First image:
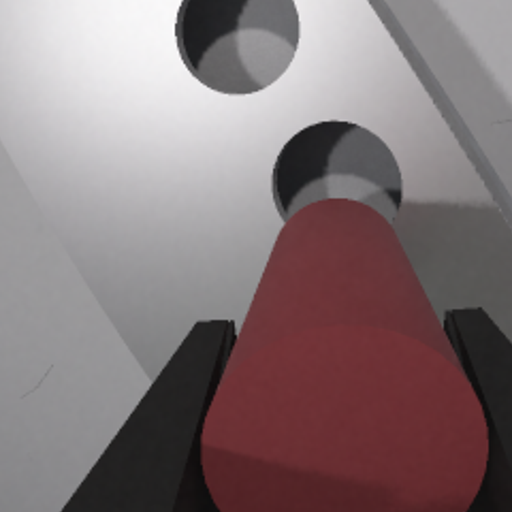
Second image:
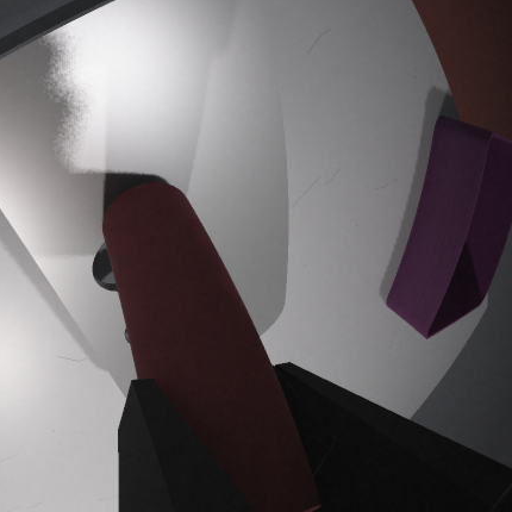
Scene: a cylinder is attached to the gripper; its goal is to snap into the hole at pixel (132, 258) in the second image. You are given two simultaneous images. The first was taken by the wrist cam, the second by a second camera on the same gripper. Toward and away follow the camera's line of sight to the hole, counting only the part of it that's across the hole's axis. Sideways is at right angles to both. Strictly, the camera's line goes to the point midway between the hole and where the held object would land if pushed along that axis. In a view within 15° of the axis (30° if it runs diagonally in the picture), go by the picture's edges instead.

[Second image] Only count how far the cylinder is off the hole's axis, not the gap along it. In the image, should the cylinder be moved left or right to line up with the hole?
Left
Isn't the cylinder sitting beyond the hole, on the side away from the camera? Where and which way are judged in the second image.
No
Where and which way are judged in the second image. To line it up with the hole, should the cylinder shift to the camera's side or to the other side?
the other side
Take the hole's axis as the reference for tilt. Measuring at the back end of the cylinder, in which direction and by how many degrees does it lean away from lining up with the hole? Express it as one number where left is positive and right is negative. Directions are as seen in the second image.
+11°
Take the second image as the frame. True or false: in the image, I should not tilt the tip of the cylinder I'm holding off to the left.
False
